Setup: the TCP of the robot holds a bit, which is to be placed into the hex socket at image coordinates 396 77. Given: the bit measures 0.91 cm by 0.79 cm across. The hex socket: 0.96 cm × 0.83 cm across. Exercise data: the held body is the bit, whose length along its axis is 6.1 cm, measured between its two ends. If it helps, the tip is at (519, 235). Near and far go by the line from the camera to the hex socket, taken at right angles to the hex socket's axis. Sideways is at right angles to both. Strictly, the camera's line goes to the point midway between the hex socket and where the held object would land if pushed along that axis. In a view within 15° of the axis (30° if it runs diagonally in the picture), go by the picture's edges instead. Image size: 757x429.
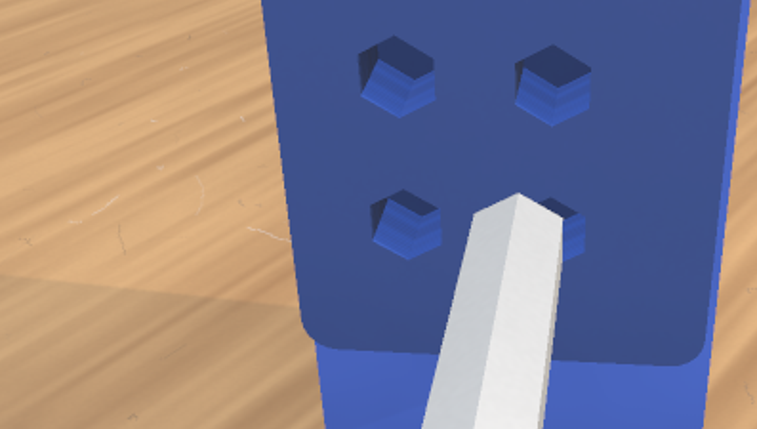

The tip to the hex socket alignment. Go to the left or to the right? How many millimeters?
left, 16 mm
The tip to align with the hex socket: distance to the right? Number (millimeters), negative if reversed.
-16
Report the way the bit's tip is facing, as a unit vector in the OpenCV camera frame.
[0.01, -0.59, 0.81]
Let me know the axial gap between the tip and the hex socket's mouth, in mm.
31 mm
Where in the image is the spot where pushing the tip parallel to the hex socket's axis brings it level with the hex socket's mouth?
(543, 99)
